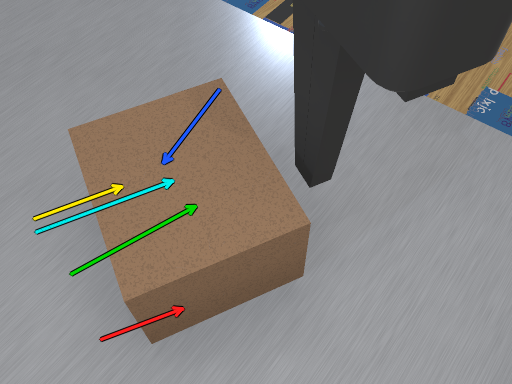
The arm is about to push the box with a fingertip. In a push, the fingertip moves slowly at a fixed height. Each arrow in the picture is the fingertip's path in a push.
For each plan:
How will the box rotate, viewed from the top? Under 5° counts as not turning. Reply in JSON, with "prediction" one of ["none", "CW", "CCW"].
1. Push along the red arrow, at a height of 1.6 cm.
{"prediction": "CCW"}
